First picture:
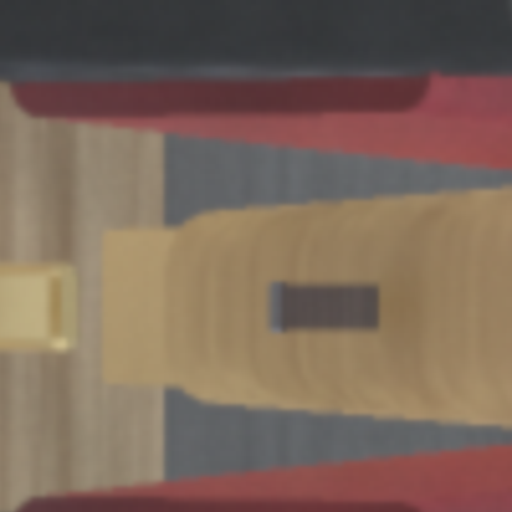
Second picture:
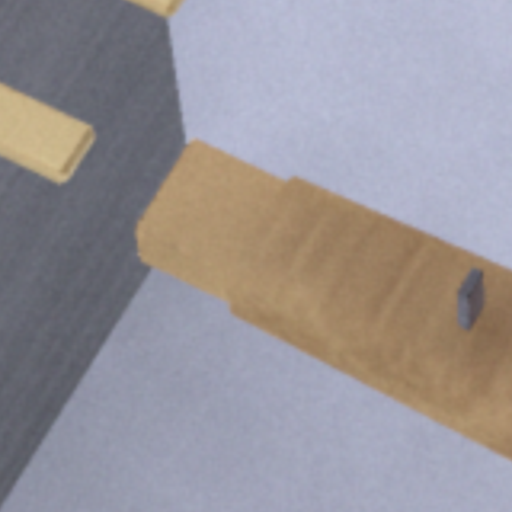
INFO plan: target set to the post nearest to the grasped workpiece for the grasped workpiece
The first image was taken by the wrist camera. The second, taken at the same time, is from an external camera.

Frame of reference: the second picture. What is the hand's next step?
It's lined up and straight, so slide it straight on.
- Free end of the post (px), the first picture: [69, 307]
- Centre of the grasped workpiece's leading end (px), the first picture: [146, 307]
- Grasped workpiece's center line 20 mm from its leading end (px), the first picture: [327, 307]
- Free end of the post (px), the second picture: [80, 157]
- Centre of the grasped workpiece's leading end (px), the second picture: [165, 198]
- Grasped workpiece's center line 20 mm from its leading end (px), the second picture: [351, 287]
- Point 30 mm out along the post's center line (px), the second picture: [358, 290]
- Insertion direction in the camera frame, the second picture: [-0.89, -0.40, 0.22]
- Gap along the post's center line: 9.3 mm
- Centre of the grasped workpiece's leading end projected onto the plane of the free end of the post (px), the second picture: [80, 157]
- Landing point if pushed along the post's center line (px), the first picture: [69, 307]
